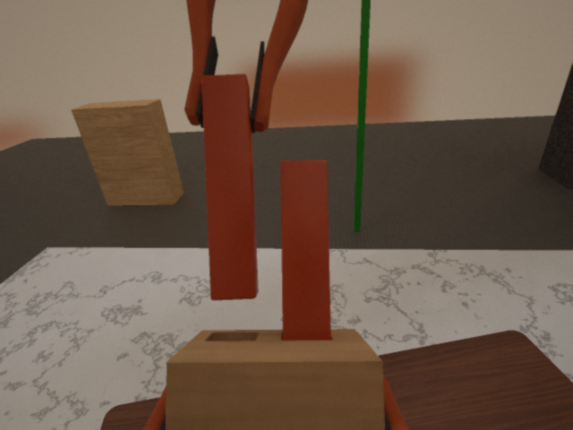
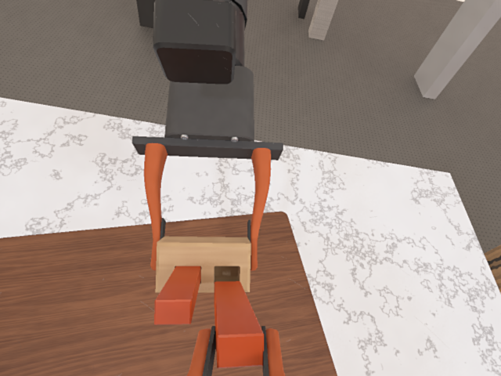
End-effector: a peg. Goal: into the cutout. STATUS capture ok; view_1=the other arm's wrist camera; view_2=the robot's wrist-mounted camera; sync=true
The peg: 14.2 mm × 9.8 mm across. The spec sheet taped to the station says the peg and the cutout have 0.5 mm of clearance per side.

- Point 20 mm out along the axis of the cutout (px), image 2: [227, 285]
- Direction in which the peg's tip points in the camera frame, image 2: [-0.13, 0.06, 0.99]
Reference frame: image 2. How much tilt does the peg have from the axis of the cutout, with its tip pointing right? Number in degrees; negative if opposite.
-2
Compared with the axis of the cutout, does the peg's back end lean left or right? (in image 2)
Right
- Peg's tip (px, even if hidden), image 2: [227, 290]
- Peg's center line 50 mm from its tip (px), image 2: [235, 325]
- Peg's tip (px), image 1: [235, 297]
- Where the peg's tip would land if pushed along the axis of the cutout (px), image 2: [226, 284]
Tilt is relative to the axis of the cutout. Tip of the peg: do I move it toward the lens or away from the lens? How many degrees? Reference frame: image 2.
Toward the lens, 4°
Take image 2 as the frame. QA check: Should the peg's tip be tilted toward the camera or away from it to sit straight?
The tip should be tilted 4° toward the camera.
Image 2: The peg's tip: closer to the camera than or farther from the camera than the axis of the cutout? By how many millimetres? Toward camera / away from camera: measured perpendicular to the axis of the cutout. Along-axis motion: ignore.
Farther, 5.2 mm
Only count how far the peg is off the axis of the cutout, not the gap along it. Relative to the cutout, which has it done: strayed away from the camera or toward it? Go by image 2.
away
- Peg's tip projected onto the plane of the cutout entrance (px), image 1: [235, 332]
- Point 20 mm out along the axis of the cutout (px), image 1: [233, 270]
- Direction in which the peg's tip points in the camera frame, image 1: [0.05, 1.00, -0.02]
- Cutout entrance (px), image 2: [227, 275]
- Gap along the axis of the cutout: 11.2 mm
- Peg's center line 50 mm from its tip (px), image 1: [229, 143]
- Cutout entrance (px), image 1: [233, 336]
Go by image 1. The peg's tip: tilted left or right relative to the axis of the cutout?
Right
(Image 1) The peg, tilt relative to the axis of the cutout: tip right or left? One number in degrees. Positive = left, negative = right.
-2
